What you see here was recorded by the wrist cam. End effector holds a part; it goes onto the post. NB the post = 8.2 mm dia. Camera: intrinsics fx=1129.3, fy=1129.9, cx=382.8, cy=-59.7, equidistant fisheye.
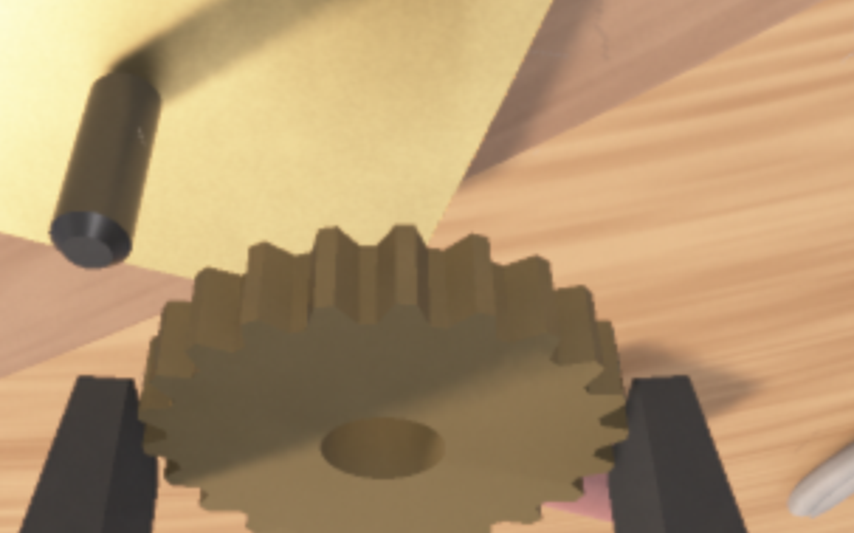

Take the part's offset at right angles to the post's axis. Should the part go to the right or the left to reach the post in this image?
The left
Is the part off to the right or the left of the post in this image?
The right
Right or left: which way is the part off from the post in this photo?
It's off to the right.
